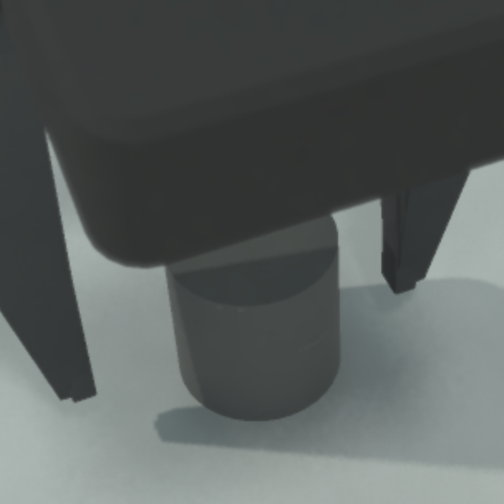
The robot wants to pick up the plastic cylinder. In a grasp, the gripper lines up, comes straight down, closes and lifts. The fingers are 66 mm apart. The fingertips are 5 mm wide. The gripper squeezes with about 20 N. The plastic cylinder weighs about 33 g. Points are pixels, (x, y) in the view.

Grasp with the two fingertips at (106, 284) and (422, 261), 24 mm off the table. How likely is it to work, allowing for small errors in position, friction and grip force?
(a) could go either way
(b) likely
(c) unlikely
b
